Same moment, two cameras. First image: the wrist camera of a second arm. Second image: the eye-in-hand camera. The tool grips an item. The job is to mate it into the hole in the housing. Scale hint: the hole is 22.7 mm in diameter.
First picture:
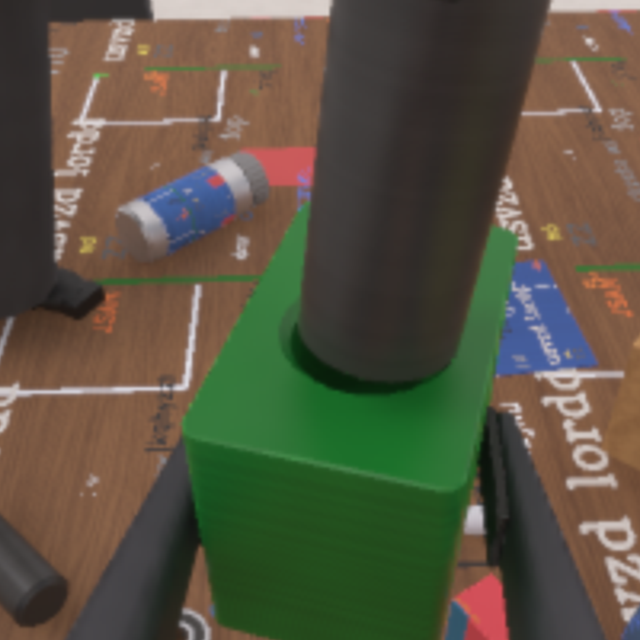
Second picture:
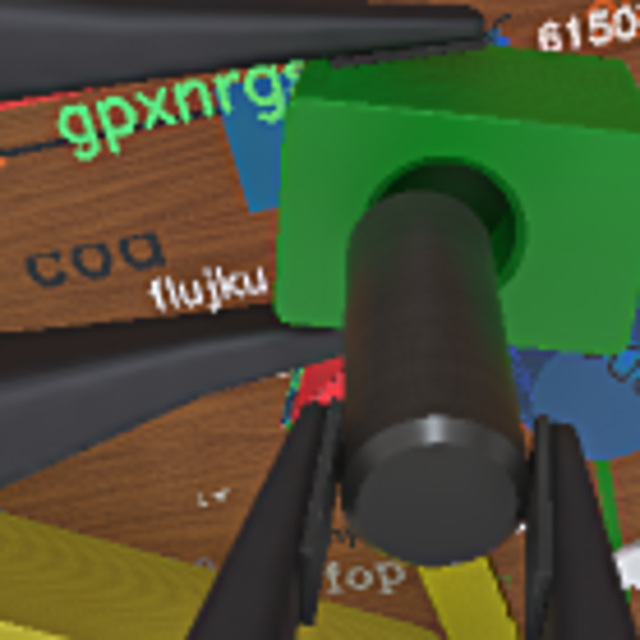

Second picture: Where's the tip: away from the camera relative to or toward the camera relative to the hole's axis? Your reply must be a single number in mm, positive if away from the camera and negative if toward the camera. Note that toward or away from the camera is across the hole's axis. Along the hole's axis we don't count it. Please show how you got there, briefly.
The second picture: tip at (418, 251), hole at (443, 236)
The first picture: tip at (377, 338), hole at (369, 331)
Let g be the gap along the axis, d the offset away from the second picture's camera, and s the offset to the right in the second picture
s ≈ -3.8 mm
In the second picture it looks 2.3 mm out along the axis: 0.37 g + 0.93 d + 0.02 s = 2.3
In the first picture it looks -0.8 mm out along the axis: 0.76 g - 0.09 d + 0.64 s = -0.8
Solving: g = 2.3 mm, d = 1.6 mm
Final answer: +1.6
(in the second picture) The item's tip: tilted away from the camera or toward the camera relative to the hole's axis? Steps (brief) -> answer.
If it were straight, the item would be seen about 22° from end-on
It's seen about 28° from end-on
Its tail end leans 28 - 22 = 6° away from the camera, so its tip points toward the camera
Final answer: toward
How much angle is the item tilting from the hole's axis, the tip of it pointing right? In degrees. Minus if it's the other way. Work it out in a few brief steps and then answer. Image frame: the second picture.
Tip at (418, 251)
50 mm back along its center line: (432, 447)
If it were straight, that would be at (408, 412)
The difference has a component of 25.5 px right
At about 8.31 px/mm, that's 25.5 / 8.31 = 3.1 mm
Its tail end leans asin(3.1 / 50) = 4° that way, so its tip points left
Final answer: -4
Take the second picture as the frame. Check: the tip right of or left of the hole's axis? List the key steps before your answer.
Tip at (418, 251), hole at (443, 236)
Gap along the axis ≈ 2.3 mm
Pushed straight in, it lands at (418, 245)
Its miss has a component of 24.4 px left
Scale that way ≈ 6.45 px/mm
Offset = 24.4 / 6.45 = 3.8 mm
Final answer: left
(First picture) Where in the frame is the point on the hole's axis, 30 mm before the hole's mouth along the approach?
(376, 140)
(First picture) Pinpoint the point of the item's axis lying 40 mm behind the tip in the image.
(430, 49)
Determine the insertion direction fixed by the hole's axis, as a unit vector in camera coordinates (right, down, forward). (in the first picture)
[0.00, 0.72, 0.69]
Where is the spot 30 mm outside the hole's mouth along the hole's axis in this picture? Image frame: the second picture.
(442, 320)
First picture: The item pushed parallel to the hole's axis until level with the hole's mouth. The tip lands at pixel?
(376, 350)
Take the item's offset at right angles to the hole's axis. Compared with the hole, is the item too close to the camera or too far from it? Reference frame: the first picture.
Too close
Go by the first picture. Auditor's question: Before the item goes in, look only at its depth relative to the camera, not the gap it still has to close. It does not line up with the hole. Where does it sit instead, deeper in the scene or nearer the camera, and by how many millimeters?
Nearer the camera, 4.0 mm
